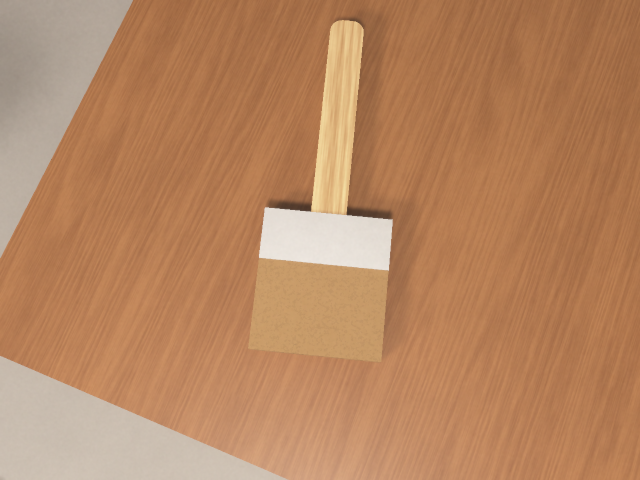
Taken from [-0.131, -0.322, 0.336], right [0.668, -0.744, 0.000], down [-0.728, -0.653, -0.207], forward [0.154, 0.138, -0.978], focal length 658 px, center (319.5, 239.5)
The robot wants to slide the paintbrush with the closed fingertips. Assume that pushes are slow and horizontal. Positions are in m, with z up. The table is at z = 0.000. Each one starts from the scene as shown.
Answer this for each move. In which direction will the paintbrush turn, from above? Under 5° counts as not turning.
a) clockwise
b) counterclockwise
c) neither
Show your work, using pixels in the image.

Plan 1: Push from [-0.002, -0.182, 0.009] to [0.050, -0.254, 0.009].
Center of mass: [327, 226]
Path: [287, 25] to [449, 40]
Looking along the push, its line passes 0.109 m left of the center of mass.
Pushing on the left turns it clockwise.
Answer: a

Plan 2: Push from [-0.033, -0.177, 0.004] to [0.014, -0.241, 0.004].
Center of mass: [327, 226]
Path: [242, 61] to [387, 75]
Looking along the push, its line passes 0.088 m left of the center of mass.
Pushing on the left turns it clockwise.
Answer: a

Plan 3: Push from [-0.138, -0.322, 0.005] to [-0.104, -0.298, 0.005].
Center of mass: [327, 226]
Path: [312, 390] to [320, 307]
The line of the push goes through the center of mass.
That leaves almost no lever to turn it.
Answer: c

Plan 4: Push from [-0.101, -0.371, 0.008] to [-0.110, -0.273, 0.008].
Center of mass: [327, 226]
Path: [437, 401] to [275, 282]
Looking along the push, its line passes 0.039 m left of the center of mass.
Pushing on the left turns it clockwise.
Answer: a

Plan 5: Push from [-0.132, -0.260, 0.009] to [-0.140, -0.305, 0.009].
Center of mass: [327, 226]
Path: [225, 296] to [281, 369]
Looking along the push, its line passes 0.063 m right of the center of mass.
Pushing on the right turns it counterclockwise.
Answer: b
